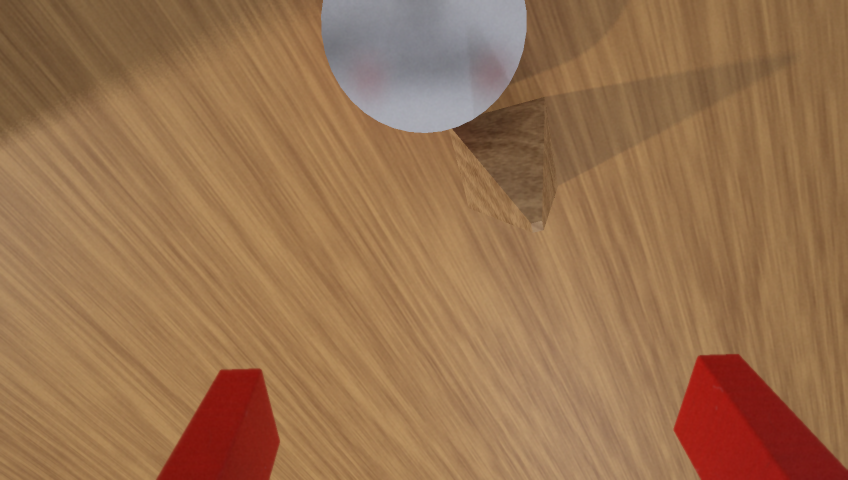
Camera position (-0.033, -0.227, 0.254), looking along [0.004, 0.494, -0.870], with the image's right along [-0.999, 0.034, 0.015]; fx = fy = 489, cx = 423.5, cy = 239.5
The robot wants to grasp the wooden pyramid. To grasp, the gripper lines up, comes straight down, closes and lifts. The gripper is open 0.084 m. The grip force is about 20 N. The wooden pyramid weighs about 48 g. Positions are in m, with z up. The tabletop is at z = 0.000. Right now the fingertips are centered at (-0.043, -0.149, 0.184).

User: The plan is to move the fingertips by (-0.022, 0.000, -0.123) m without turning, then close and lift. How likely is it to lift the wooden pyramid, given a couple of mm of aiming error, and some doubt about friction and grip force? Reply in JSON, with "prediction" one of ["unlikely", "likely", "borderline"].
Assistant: {"prediction": "borderline"}
